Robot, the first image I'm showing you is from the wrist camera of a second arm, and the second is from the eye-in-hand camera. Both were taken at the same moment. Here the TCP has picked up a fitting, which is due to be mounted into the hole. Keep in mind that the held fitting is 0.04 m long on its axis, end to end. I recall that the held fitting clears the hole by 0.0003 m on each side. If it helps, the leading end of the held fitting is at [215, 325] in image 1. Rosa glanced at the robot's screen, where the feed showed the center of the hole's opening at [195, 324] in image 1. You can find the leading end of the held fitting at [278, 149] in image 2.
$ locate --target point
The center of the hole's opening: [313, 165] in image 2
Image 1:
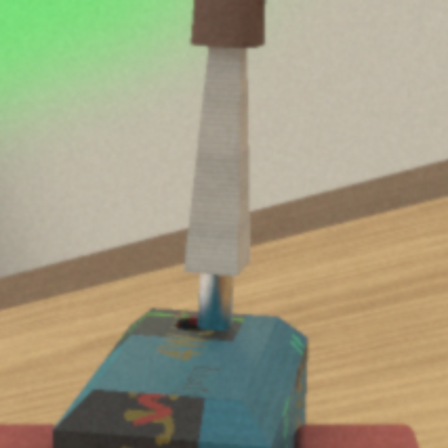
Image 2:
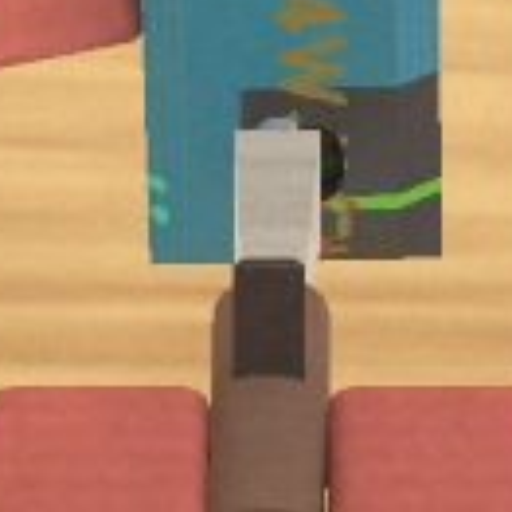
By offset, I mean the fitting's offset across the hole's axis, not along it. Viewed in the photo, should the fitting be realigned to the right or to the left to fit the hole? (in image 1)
Left
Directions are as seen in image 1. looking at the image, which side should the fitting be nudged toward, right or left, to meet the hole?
left
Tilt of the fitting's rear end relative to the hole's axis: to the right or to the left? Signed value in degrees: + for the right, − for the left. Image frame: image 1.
1
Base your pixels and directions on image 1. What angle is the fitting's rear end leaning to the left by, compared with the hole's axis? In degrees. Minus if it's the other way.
-1
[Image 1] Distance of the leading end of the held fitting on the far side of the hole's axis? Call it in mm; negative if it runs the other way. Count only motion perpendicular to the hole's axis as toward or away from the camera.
-1
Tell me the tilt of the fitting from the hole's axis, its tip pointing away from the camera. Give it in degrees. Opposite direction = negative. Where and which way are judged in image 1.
-3
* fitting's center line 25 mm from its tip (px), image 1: [229, 13]
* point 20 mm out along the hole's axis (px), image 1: [200, 79]
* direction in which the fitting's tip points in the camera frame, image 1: [-0.04, 0.99, 0.13]
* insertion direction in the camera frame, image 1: [-0.02, 0.98, 0.18]
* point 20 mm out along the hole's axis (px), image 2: [318, 330]
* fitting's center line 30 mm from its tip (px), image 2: [268, 448]
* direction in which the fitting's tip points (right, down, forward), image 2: [-0.02, -0.31, 0.95]
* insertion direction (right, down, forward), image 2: [-0.03, -0.26, 0.97]
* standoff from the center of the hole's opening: 0 mm
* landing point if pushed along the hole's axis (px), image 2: [278, 148]
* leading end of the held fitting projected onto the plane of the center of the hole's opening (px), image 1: [214, 328]
